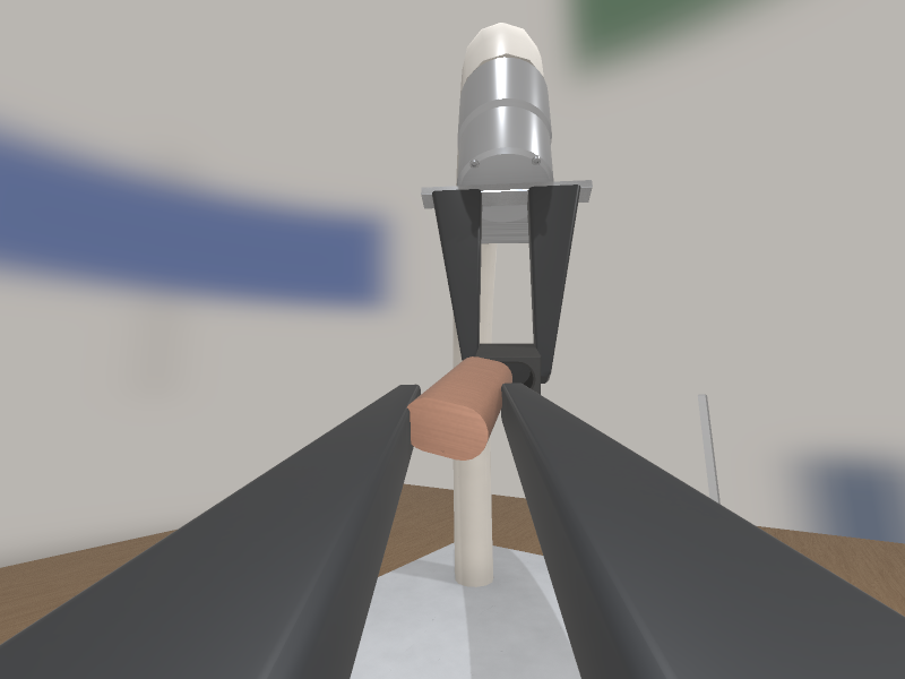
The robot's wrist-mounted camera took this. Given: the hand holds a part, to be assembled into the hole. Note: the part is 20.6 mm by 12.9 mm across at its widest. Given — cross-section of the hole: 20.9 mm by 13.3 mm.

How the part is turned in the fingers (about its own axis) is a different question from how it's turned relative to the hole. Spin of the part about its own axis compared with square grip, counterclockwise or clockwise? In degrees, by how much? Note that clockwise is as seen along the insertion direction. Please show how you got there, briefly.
Across its tip, its midline runs from (457, 370) to (511, 382)
Square in the fingers, that would run from (457, 375) to (512, 377)
So it's rolled about 11° clockwise
So: clockwise, 11 deg

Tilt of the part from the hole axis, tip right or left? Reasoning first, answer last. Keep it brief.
Tip at (484, 376)
50 mm back along its center line: (453, 417)
If it were straight, that would be at (477, 419)
The difference has a component of 24.9 px left
At about 4.01 px/mm, that's 24.9 / 4.01 = 6.2 mm
Its tail end leans asin(6.2 / 50) = 7° that way, so its tip points right
So: right

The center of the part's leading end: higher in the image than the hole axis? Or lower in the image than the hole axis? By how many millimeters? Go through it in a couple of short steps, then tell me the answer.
Tip at (484, 376), hole at (508, 379)
Gap along the axis ≈ 21.1 mm
Pushed straight in, it lands at (486, 365)
Its miss has a component of 13.4 px up in the image
Scale that way ≈ 2.36 px/mm
Offset = 13.4 / 2.36 = 5.7 mm
So: higher, 5.7 mm

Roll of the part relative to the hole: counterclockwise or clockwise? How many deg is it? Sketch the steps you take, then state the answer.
Across its tip, its midline runs from (457, 370) to (511, 382)
Matched to the hole, that would run from (457, 375) to (512, 377)
So it's rolled about 11° clockwise
So: clockwise, 11 deg

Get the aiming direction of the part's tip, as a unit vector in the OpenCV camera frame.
[0.23, -0.12, 0.97]

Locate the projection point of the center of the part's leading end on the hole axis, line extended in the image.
(509, 392)

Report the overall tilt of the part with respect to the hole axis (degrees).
7 deg
